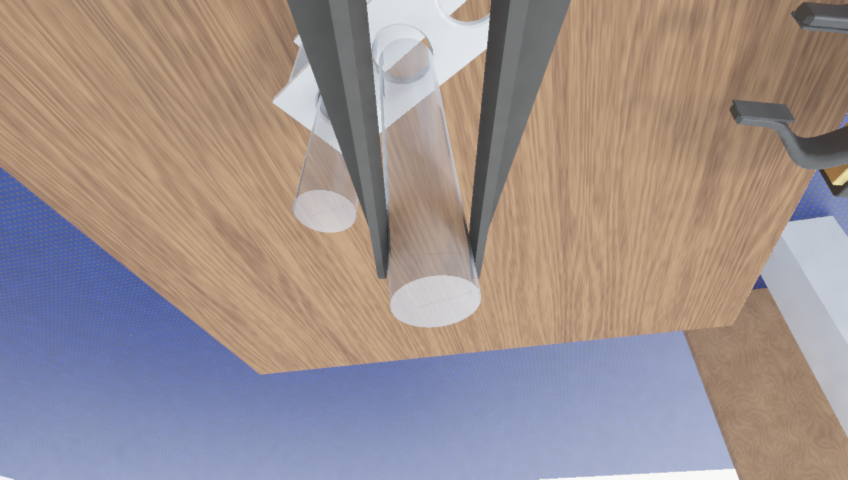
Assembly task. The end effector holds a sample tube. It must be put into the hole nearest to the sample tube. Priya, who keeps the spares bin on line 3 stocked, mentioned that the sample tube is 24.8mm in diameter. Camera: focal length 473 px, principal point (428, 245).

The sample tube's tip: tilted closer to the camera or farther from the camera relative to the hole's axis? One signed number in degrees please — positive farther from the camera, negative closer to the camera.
3
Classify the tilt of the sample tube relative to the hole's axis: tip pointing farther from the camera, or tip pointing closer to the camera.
farther
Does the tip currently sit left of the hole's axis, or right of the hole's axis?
right
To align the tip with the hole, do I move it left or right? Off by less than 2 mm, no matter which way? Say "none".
left
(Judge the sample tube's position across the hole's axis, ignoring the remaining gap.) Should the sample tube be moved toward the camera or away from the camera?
toward the camera
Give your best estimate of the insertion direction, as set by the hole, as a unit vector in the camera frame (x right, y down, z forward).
[0.00, -0.78, 0.62]
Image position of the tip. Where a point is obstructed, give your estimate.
(406, 63)
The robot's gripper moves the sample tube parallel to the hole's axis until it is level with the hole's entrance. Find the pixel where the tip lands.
(406, 61)
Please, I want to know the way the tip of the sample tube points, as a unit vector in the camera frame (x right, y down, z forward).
[-0.09, -0.75, 0.65]
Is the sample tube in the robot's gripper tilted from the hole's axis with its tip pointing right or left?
left
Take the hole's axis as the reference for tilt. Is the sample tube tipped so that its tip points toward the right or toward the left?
Its tip points toward the left.
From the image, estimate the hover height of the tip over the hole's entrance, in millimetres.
2.3
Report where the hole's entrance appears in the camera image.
(401, 55)
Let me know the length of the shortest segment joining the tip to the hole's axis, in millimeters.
3.5
